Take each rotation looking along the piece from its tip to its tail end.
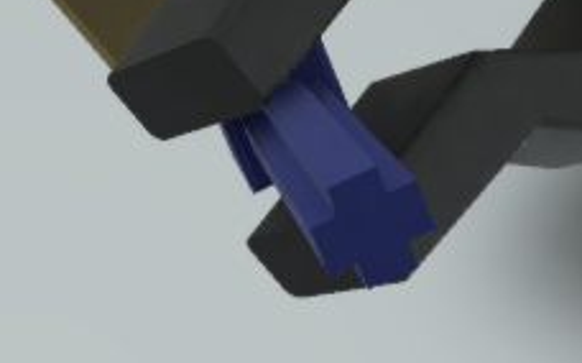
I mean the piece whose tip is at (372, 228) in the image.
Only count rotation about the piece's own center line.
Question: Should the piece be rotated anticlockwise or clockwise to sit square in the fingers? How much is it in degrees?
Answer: Anticlockwise, 16°
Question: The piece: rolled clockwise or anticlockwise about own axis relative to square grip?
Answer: Clockwise
